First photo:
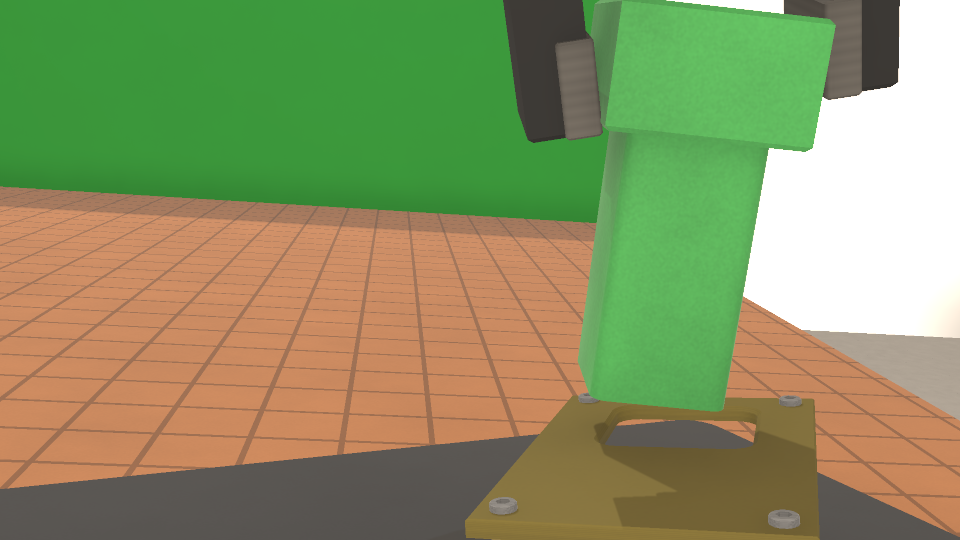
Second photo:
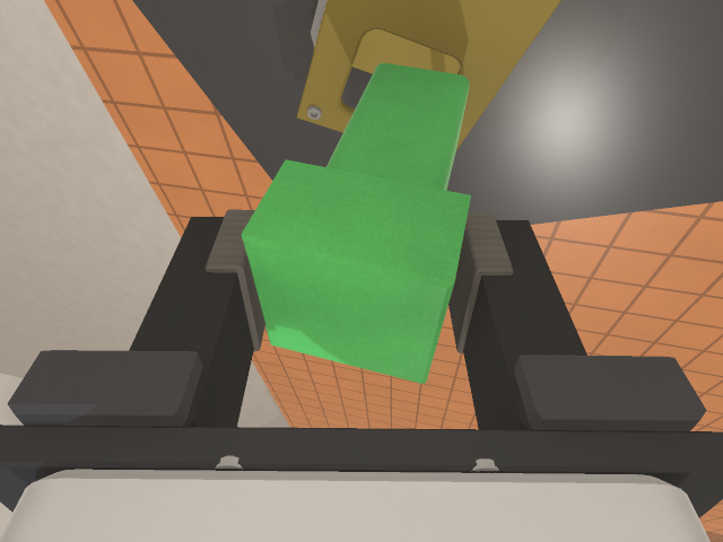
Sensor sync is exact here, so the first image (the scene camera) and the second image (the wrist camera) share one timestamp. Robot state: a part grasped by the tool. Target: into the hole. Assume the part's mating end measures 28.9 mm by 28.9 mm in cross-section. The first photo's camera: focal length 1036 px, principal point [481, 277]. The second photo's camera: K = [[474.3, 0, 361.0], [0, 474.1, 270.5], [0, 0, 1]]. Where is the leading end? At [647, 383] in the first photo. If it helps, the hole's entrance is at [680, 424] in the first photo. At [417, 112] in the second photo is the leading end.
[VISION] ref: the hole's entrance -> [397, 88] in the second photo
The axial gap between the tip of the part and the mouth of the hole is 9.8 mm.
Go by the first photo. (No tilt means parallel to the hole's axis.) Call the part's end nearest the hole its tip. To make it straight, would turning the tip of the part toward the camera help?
Yes

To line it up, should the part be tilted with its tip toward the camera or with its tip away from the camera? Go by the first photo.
Tilt it 4.9° with its tip toward the camera.

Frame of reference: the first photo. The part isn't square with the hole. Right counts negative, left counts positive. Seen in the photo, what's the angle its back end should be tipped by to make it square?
10.6°

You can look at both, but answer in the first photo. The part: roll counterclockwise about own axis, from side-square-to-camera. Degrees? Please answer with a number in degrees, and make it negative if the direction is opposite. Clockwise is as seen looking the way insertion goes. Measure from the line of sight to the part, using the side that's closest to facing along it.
12.9

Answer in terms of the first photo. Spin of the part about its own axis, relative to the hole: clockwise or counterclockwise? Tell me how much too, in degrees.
Counterclockwise, 18.5°

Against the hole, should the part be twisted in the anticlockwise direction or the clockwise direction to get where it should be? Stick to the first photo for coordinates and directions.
clockwise
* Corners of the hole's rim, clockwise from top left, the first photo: [620, 405], [758, 407], [751, 448], [594, 443]
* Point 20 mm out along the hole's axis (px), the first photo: [676, 337]
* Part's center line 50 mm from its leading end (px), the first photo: [681, 161]
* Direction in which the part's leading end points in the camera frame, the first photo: [-0.11, 0.97, 0.24]
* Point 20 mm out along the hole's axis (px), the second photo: [393, 130]
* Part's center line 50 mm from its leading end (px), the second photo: [379, 220]
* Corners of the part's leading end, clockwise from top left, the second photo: [375, 61], [471, 76], [454, 157], [371, 142]
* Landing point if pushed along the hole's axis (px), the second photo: [418, 92]
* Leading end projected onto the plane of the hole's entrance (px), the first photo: [648, 425]
